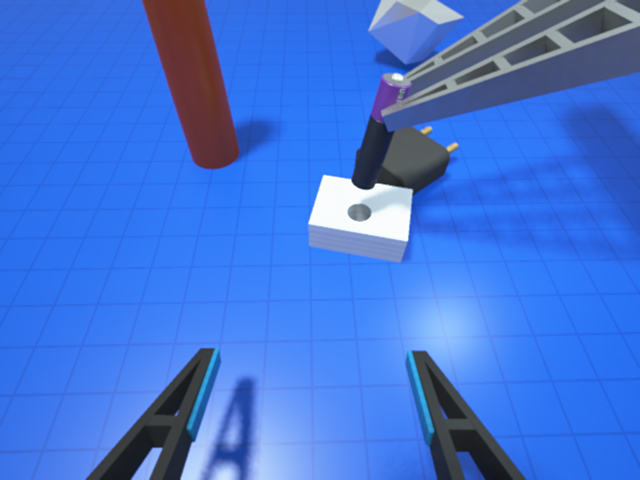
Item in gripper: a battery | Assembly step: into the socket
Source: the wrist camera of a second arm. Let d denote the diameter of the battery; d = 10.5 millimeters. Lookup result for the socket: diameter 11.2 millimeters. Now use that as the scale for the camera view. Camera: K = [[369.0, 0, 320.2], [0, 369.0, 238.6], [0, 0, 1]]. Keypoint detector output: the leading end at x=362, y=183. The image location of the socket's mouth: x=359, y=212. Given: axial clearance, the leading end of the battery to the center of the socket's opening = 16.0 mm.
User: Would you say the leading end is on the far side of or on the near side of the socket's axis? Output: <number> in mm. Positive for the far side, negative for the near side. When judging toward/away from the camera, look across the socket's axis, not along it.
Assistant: 2
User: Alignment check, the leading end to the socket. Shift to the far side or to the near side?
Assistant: near side
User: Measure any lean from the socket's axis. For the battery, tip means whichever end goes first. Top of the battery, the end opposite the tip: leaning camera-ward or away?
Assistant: Away
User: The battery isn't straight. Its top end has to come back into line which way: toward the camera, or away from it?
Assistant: toward
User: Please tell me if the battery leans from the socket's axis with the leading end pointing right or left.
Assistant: left
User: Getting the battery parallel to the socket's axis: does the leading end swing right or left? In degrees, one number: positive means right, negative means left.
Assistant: 8
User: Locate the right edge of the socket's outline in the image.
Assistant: x=371, y=214
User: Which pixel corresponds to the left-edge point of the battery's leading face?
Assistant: x=351, y=180
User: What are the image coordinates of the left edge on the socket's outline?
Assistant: x=347, y=210
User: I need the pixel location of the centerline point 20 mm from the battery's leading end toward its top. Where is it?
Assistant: x=376, y=141
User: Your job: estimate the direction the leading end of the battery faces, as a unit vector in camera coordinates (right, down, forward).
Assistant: [-0.18, 0.69, 0.71]
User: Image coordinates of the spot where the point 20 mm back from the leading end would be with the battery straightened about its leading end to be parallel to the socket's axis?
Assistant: x=368, y=144
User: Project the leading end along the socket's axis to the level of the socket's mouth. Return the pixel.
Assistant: x=359, y=208
